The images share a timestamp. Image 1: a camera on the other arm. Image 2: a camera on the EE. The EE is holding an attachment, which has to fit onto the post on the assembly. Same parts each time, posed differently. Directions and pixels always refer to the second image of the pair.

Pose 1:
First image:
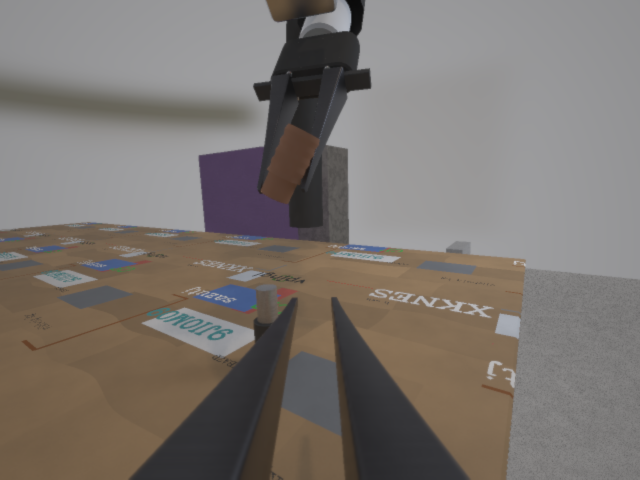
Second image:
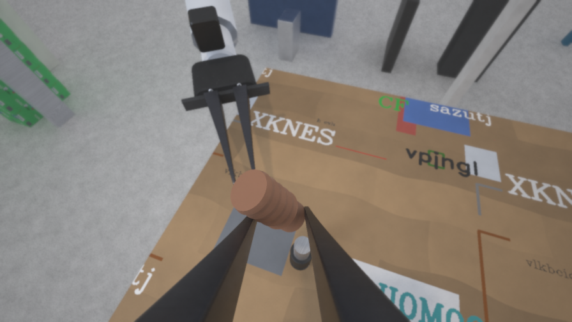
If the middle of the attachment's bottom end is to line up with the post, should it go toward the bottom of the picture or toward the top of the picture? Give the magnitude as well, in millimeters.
Down, 1 mm
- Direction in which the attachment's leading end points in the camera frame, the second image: [0.48, 0.46, 0.75]

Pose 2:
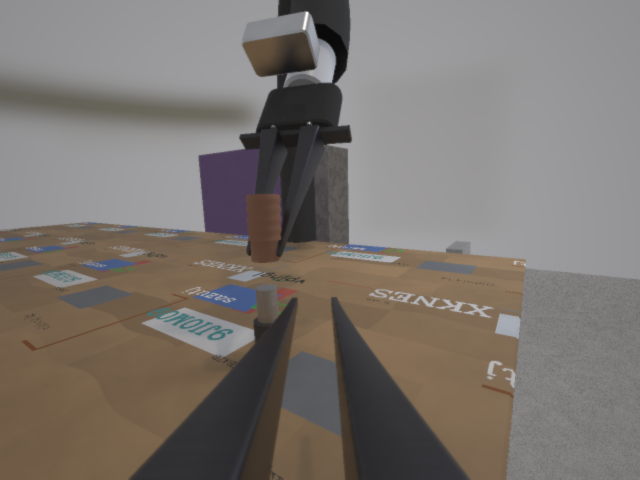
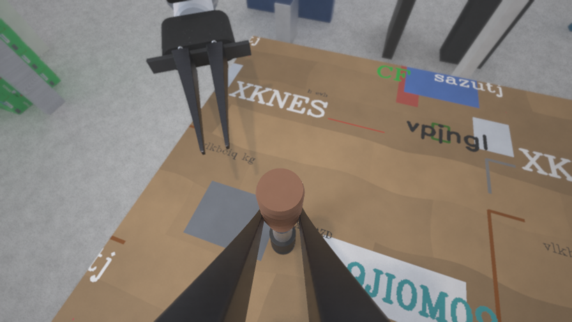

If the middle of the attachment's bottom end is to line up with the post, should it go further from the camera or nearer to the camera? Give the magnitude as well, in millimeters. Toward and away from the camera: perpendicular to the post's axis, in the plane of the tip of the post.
Further, 2 mm
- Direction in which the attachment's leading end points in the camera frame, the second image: [0.00, 0.48, 0.88]

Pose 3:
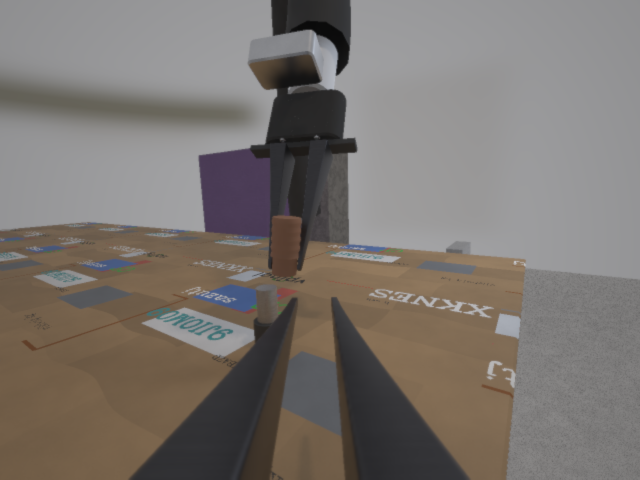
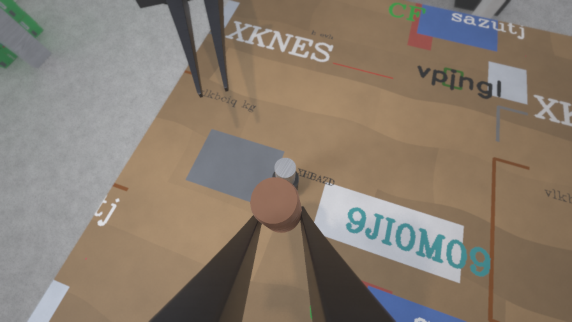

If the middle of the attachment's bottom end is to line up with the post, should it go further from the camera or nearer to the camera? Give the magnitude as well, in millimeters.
Further, 35 mm
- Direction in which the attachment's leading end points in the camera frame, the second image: [0.10, 0.37, 0.92]

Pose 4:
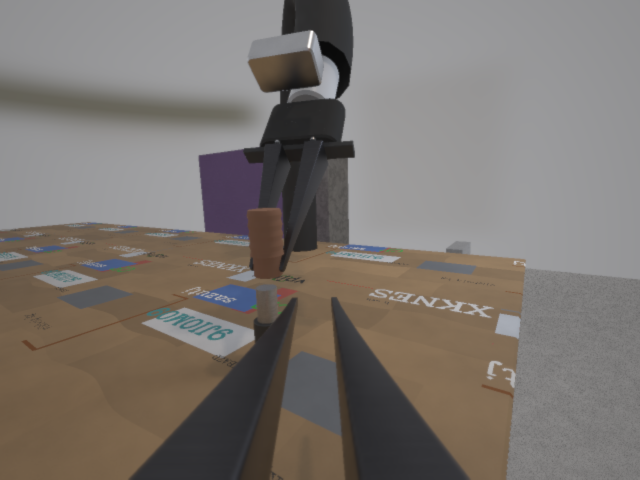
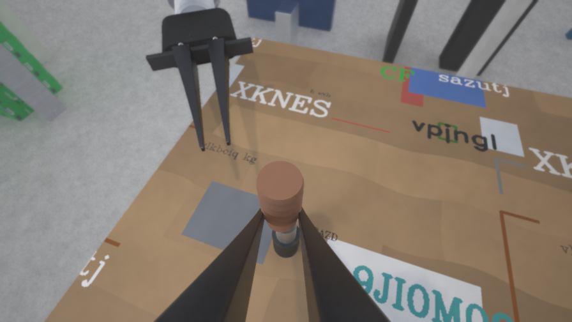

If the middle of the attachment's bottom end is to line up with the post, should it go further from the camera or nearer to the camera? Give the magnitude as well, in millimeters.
0 mm
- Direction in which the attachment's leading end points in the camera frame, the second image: [0.00, 0.58, 0.82]

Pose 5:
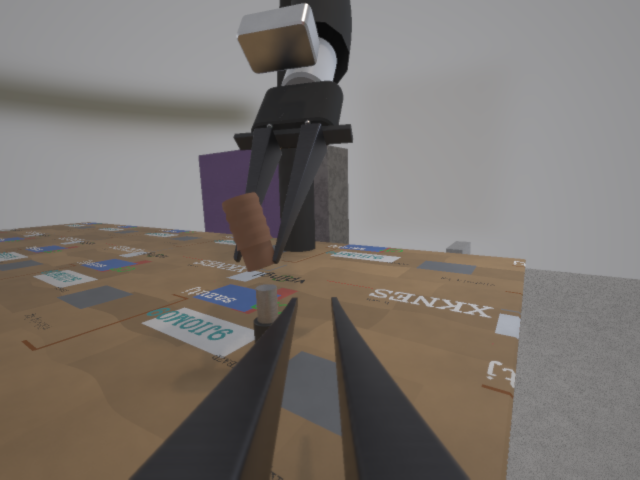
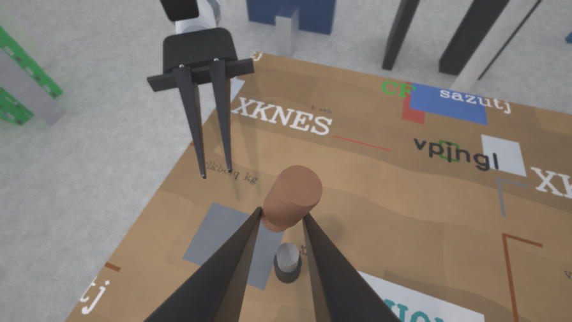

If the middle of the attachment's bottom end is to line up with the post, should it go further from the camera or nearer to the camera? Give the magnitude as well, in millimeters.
Nearer, 19 mm
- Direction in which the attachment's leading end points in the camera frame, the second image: [-0.30, 0.52, 0.80]
